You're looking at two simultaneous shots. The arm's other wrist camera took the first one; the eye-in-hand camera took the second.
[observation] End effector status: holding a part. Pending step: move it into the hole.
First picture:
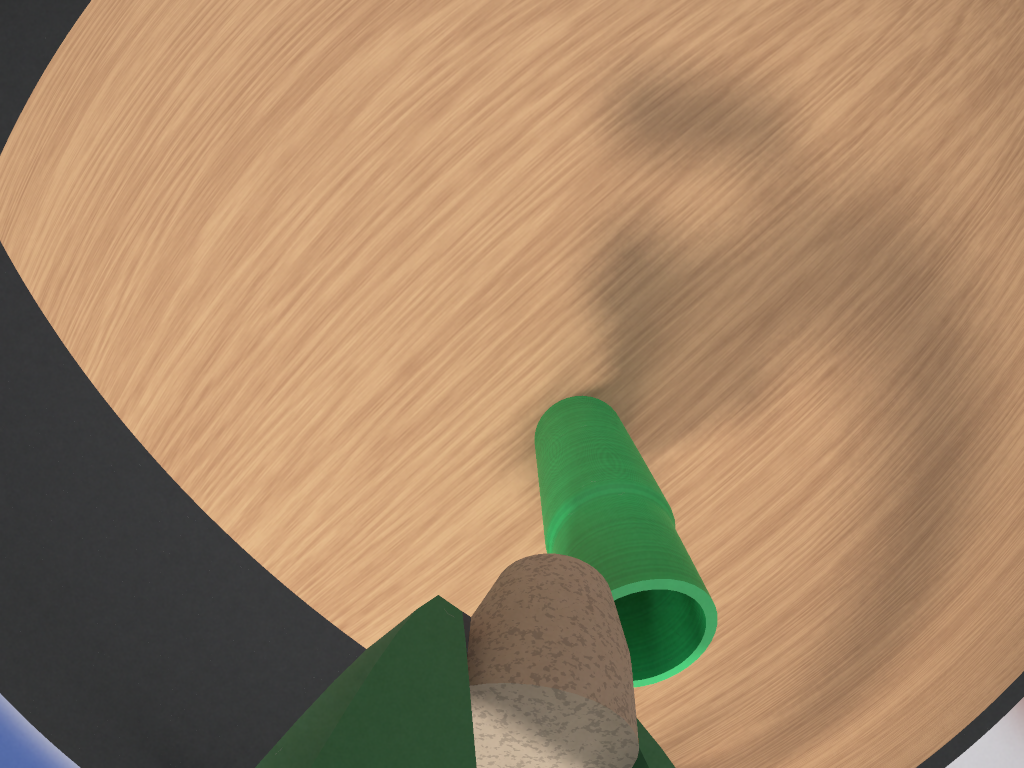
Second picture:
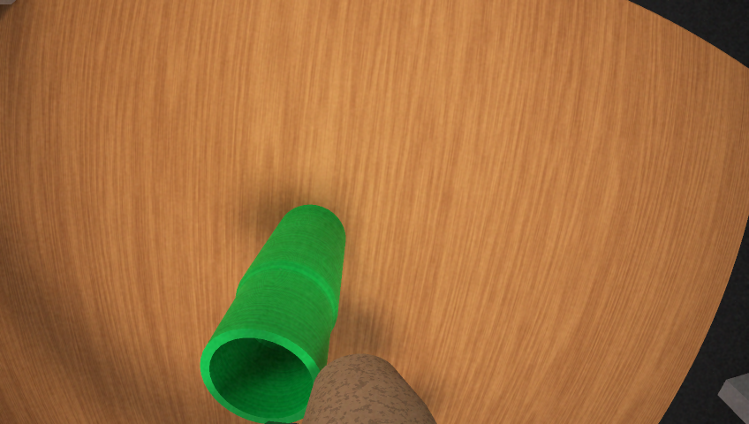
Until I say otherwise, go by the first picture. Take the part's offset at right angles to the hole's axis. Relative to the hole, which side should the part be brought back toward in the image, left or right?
Right
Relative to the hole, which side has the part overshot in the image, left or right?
Left
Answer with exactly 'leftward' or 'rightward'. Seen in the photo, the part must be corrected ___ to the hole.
rightward
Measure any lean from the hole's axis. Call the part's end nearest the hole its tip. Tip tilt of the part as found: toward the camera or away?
As found, the tip is tilted 3° away from the camera.
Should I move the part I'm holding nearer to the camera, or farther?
I should move it farther.
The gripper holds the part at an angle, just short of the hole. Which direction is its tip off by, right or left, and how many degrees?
Right, 9 degrees
